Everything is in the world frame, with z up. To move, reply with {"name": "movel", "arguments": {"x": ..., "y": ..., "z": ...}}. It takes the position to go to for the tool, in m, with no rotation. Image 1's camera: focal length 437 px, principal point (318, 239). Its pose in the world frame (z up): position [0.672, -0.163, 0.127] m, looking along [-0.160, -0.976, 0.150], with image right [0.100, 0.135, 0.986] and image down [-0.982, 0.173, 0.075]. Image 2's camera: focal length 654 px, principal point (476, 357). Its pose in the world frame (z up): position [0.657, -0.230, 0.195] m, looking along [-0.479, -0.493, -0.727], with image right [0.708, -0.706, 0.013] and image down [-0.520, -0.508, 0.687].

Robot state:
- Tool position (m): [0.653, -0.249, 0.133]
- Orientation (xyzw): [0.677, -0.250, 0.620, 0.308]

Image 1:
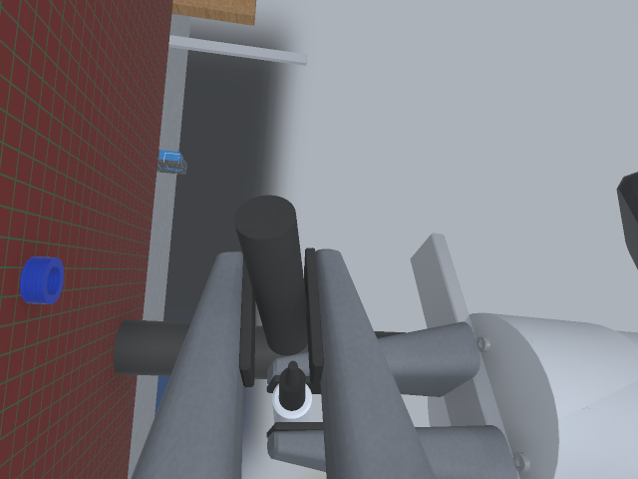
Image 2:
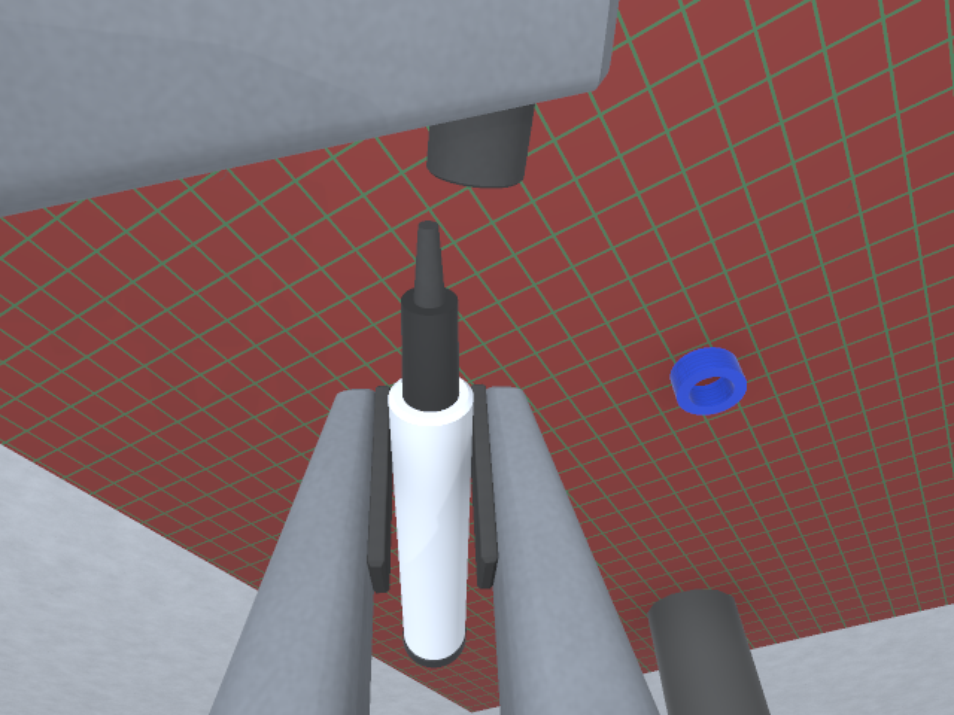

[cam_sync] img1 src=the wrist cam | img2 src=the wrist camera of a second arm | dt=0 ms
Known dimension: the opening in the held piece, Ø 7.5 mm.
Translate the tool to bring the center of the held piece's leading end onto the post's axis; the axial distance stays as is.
{"name": "movel", "arguments": {"x": 0.650, "y": -0.246, "z": 0.134}}

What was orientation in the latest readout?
[0.677, -0.250, 0.620, 0.308]
